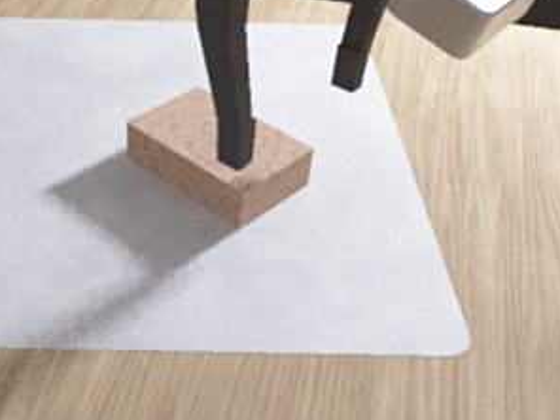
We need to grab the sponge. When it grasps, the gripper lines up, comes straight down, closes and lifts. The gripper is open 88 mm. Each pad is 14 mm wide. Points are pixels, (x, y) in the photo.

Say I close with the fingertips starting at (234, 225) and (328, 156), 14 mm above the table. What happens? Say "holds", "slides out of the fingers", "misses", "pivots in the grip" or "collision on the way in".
holds
